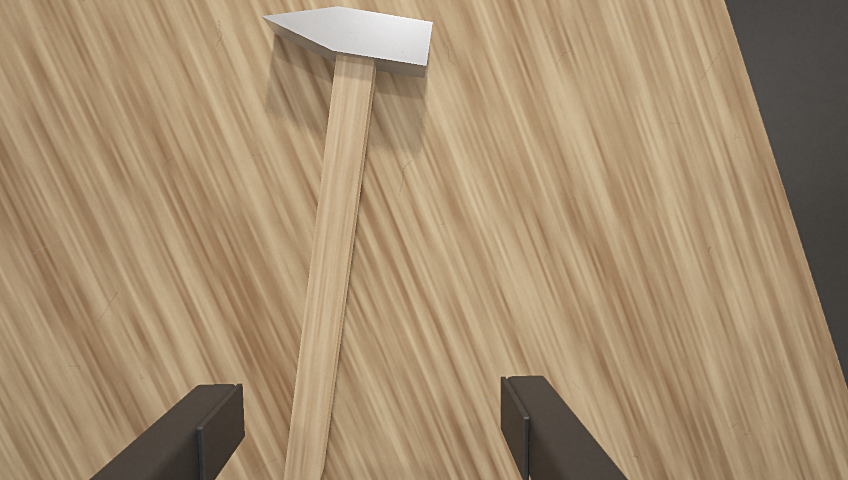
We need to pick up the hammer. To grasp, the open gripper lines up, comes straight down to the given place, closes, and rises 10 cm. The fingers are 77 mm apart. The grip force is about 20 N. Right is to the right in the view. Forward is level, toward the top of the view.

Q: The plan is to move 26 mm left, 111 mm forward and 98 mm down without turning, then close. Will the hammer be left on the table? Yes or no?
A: No

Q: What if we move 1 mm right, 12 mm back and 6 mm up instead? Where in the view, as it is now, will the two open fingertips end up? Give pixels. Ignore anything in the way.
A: (243, 459) and (508, 450)

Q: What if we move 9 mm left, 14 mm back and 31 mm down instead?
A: (252, 408) and (458, 402)

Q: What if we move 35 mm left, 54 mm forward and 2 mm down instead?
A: (116, 230) and (383, 227)

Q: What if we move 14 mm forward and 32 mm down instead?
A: (274, 332) and (482, 327)

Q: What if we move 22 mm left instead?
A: (168, 411) and (428, 403)

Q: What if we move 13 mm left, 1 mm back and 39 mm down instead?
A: (248, 366) and (446, 361)

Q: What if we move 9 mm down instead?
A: (254, 397) and (494, 390)
